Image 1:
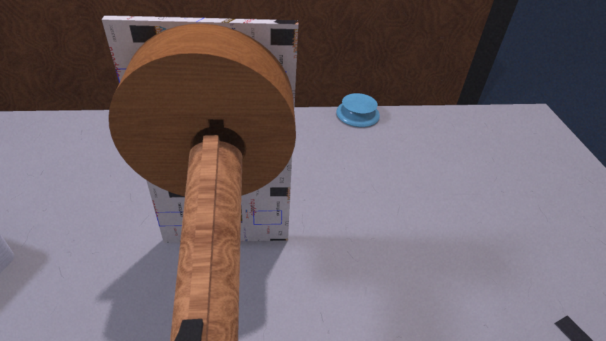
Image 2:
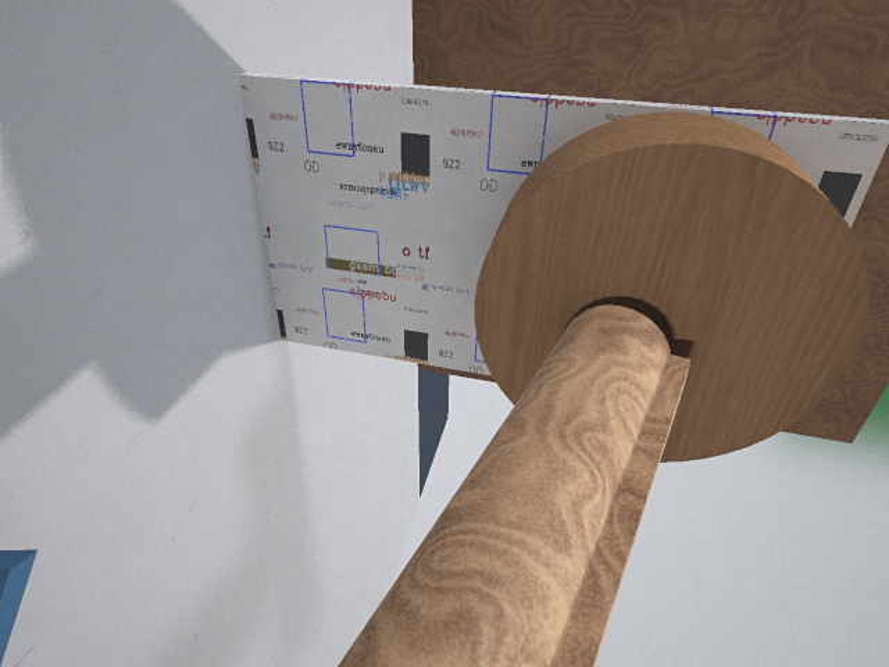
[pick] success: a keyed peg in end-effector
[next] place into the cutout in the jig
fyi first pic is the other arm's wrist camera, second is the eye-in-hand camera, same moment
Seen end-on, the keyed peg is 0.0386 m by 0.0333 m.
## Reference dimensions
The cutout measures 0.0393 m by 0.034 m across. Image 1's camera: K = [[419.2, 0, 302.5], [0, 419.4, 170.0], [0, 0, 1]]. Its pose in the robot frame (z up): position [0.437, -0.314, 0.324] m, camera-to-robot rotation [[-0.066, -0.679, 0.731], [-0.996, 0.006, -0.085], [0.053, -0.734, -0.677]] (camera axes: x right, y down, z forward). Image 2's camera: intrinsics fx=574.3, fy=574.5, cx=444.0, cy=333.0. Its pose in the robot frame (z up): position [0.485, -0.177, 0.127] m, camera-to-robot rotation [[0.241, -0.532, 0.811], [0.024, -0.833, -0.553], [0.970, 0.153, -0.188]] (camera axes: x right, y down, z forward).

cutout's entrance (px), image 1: [218, 148]
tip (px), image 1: [216, 155]
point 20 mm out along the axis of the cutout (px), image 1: [215, 169]
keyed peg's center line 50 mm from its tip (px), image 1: [211, 226]
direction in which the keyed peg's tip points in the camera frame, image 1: [-0.06, -0.84, 0.53]
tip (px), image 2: [616, 350]
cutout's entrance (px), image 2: [618, 343]
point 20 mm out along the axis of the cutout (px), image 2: [618, 380]
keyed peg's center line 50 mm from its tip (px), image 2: [564, 450]
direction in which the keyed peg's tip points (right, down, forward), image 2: [0.48, -0.48, 0.73]
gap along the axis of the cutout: 6 mm
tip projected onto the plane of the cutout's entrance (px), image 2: [616, 340]
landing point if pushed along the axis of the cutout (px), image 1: [216, 149]
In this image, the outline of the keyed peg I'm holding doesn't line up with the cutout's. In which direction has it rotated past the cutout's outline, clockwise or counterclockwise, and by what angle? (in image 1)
Counterclockwise, 2°.
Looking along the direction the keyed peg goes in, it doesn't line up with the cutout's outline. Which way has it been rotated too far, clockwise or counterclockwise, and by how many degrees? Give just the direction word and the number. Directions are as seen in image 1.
counterclockwise 2
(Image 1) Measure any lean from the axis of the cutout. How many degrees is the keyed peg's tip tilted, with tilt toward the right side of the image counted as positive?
-3°
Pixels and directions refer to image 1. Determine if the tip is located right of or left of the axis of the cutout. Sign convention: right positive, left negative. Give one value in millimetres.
-1
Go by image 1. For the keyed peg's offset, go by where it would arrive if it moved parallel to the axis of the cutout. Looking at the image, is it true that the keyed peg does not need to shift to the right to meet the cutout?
No
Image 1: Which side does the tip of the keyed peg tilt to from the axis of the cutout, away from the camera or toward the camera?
toward
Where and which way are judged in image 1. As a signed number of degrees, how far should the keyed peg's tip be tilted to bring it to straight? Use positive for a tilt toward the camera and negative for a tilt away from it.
-14°
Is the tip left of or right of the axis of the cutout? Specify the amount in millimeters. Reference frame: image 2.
left, 1 mm
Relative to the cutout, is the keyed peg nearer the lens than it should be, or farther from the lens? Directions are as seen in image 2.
Nearer
